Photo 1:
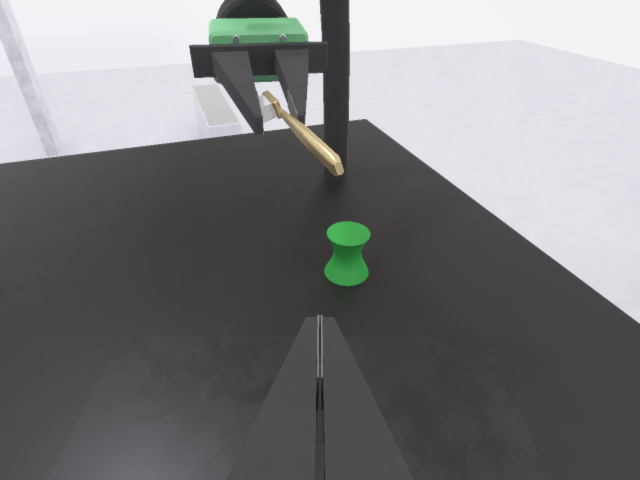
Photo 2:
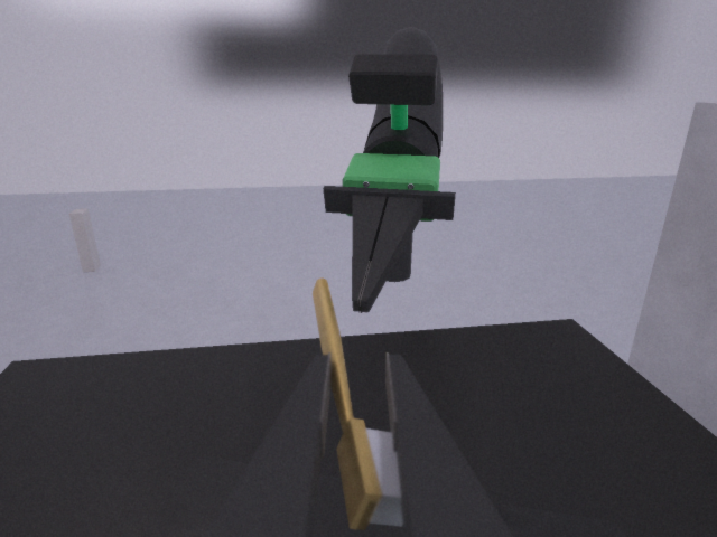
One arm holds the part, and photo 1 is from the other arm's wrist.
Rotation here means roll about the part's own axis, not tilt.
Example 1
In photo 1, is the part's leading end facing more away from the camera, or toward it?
toward
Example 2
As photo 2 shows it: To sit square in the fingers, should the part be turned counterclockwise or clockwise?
counterclockwise
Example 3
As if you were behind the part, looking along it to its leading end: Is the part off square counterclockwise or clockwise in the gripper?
clockwise
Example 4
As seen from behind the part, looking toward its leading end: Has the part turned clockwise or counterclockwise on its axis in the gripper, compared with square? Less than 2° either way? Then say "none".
clockwise
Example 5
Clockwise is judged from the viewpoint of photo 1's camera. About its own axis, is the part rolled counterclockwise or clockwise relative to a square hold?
counterclockwise
